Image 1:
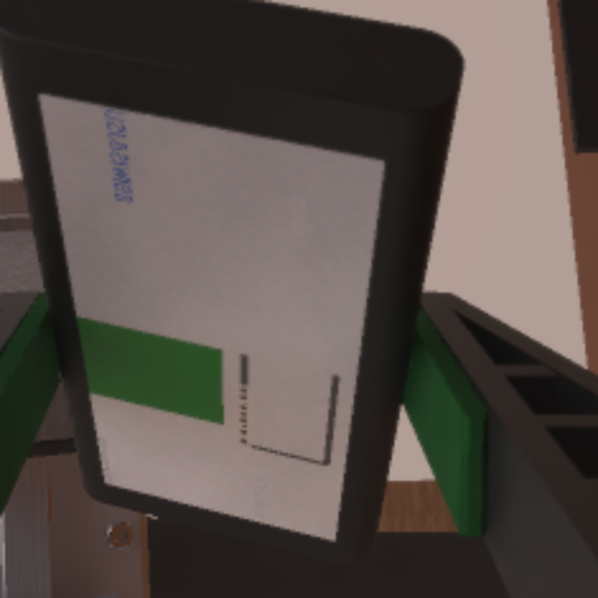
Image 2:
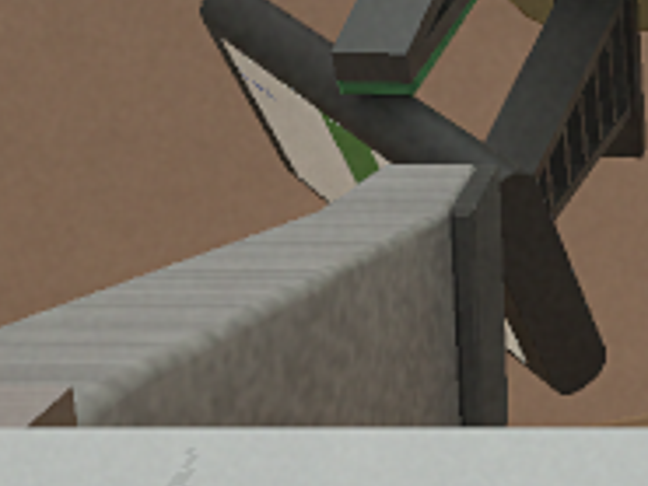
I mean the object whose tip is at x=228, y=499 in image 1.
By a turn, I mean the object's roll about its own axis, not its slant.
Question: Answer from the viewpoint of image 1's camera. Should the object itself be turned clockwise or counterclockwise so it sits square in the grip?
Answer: Counterclockwise

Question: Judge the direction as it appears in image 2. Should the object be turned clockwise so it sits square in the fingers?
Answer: Yes

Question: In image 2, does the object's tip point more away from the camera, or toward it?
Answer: Toward

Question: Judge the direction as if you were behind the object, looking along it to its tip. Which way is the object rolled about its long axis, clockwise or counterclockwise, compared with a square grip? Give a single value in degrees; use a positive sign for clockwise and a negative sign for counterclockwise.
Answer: 15

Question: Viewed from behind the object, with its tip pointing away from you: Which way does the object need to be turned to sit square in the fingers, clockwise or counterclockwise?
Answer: Counterclockwise
